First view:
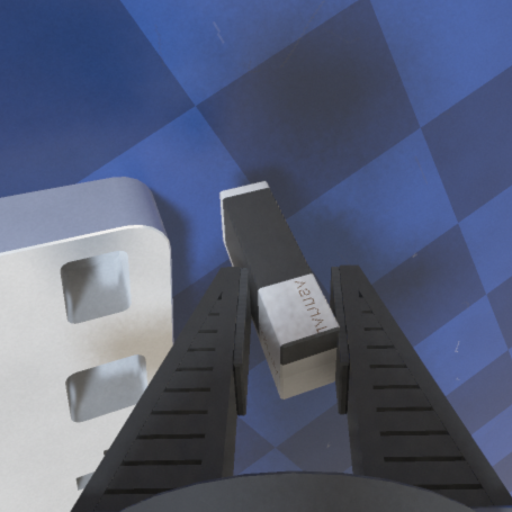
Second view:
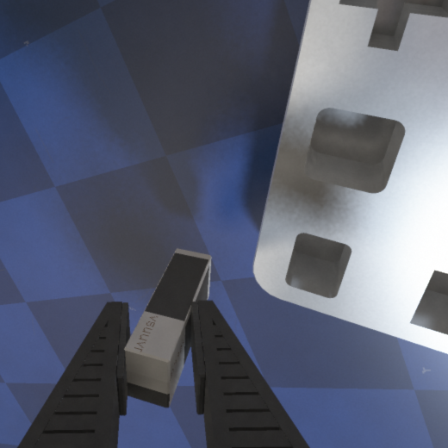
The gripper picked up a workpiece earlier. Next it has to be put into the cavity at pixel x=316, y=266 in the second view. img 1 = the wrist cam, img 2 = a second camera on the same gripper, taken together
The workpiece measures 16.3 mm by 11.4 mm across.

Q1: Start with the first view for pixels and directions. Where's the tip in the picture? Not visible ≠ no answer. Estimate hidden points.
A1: (244, 211)
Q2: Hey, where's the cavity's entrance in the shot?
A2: (97, 287)
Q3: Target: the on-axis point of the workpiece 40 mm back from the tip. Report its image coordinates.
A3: (305, 353)
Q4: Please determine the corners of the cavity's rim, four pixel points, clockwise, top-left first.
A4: (58, 264), (127, 248), (131, 309), (68, 326)
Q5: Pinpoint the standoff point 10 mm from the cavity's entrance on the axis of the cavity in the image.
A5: (103, 321)
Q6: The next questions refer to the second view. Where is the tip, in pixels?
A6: (193, 272)
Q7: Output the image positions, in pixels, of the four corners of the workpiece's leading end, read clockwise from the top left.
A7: (177, 248), (210, 255), (207, 294), (176, 287)
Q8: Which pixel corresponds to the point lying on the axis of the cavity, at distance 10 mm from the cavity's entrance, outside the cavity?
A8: (313, 288)
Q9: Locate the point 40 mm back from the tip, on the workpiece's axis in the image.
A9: (150, 370)
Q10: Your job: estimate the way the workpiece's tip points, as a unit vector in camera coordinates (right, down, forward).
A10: [0.33, -0.40, 0.86]
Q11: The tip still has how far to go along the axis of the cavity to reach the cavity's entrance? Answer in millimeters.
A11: 1.7 mm
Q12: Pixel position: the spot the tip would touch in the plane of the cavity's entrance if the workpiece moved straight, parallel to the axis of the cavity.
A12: (194, 268)
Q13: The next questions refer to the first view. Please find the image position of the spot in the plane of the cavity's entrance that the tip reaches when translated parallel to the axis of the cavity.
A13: (241, 206)
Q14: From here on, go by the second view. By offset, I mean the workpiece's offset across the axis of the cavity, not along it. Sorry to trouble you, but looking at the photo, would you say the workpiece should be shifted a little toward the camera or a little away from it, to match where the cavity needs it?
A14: toward
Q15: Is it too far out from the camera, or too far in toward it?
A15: Too far out from the camera, 18.0 mm.
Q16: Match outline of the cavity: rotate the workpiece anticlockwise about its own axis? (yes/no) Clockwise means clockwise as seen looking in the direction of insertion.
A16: No
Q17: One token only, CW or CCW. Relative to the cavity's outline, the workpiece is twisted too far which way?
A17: CCW
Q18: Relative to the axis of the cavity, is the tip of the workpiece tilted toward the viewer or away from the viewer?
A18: Away
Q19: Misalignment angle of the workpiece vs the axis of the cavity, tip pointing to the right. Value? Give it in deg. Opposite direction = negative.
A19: -2.9
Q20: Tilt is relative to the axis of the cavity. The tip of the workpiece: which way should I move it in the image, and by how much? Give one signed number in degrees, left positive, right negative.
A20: -2.9°
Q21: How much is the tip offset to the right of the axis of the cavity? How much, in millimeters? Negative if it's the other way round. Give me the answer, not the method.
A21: -33.4
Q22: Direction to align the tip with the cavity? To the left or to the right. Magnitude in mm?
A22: Right, 33.4 mm
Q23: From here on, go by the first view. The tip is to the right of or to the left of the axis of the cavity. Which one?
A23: Right
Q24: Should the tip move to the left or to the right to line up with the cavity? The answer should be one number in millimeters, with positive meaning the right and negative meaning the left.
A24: -37.3
